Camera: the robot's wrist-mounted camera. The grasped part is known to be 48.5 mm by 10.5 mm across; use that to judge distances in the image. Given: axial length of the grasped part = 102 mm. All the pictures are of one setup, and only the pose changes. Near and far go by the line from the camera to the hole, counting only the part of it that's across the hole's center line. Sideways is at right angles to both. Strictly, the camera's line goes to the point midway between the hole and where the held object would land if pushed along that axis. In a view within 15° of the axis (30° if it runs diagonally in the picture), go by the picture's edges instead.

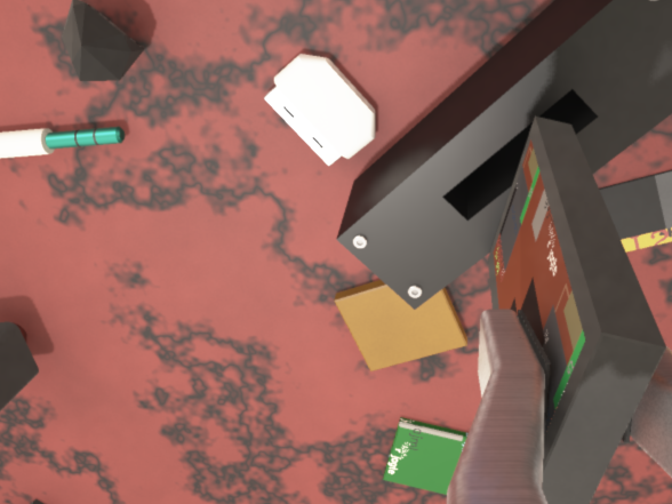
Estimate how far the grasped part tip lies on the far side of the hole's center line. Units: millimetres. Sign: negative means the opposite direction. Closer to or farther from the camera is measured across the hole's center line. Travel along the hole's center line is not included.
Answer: +12

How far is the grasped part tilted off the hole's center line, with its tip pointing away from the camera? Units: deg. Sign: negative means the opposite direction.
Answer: 0

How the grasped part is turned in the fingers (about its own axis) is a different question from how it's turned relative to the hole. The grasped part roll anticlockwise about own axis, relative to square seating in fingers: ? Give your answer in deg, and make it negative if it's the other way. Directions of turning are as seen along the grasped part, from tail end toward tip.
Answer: -11

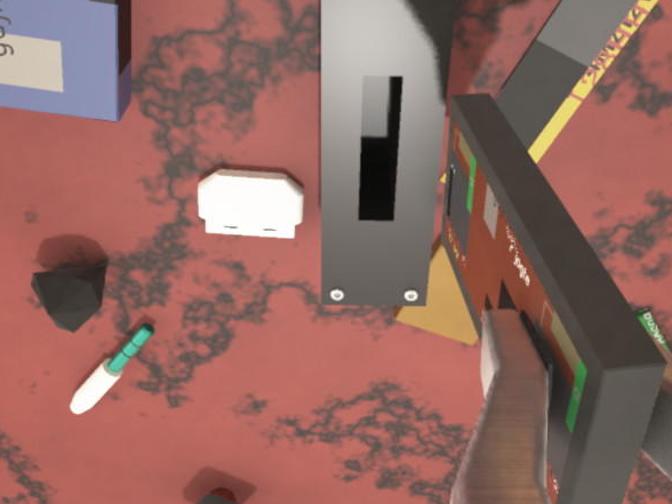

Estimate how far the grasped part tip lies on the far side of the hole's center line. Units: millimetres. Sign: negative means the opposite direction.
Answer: +6

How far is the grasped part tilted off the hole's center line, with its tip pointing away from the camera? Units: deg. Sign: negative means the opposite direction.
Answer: -2

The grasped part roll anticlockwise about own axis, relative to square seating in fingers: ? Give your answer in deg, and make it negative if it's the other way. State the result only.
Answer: 0

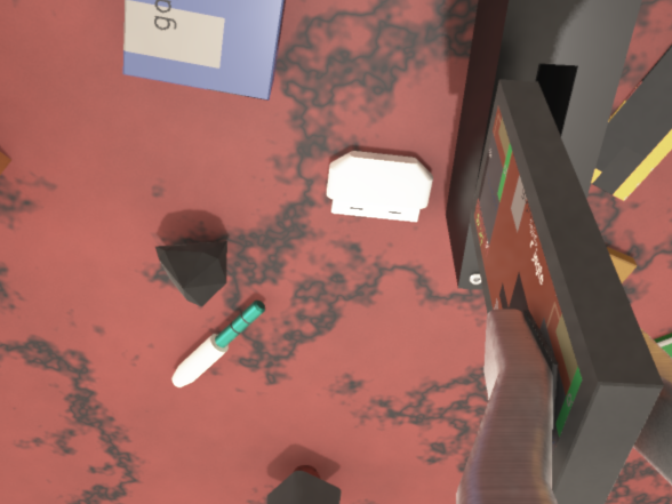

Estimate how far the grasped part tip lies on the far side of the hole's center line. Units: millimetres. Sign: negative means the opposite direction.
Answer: -7

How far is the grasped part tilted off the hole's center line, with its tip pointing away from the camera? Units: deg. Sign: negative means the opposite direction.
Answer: -3

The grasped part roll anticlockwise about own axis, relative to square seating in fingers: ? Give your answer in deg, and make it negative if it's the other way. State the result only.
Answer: -4

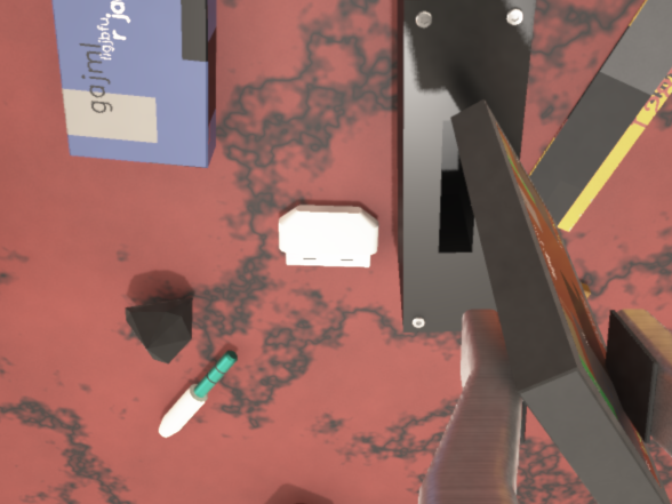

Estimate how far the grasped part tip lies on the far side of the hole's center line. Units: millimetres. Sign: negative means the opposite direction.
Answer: -9

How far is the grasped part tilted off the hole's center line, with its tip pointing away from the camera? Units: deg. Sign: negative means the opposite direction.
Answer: 0

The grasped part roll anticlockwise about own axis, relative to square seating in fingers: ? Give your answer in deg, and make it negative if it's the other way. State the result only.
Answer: +32

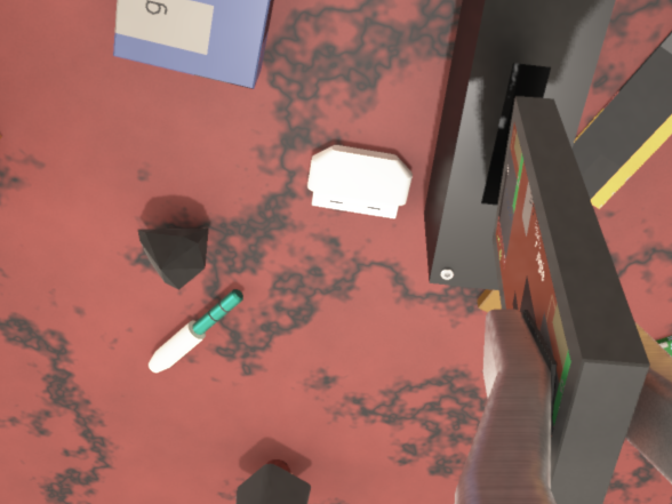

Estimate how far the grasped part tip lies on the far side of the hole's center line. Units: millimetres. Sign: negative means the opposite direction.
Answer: +2

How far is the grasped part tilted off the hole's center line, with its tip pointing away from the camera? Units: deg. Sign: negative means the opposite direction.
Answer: +1

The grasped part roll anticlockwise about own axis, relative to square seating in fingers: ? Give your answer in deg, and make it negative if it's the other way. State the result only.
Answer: -2
